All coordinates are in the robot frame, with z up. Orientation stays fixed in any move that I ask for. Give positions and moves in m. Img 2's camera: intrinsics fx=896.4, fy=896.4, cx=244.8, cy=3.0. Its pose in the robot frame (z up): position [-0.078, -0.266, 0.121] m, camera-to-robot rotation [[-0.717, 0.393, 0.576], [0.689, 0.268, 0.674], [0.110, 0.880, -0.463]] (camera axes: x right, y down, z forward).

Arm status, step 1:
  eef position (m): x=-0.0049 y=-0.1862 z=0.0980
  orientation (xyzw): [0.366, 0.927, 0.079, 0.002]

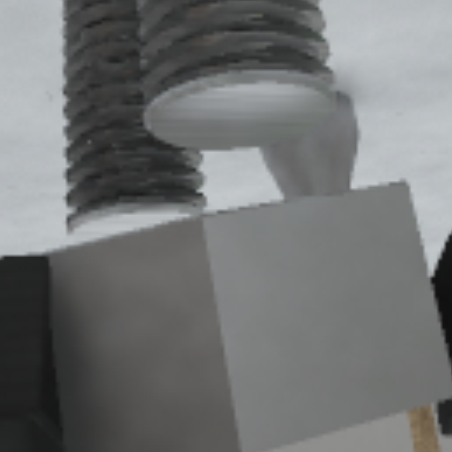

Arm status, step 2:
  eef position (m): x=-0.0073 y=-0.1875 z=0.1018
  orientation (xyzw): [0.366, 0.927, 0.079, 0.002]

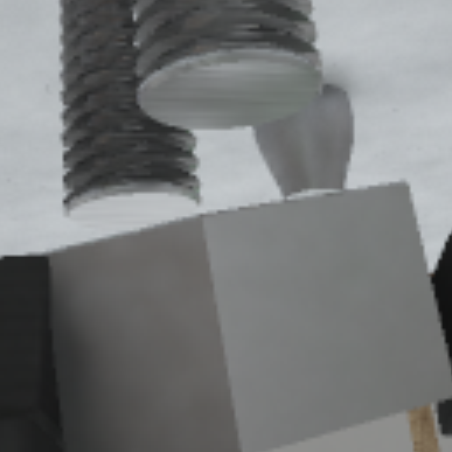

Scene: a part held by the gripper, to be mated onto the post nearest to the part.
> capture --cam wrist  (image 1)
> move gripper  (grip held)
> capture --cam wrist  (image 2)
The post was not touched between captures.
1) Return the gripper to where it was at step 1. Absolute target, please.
x=-0.0049 y=-0.1862 z=0.0980
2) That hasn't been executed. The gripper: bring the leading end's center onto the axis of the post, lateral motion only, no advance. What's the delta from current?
x=0.0003 y=0.0017 z=0.0000
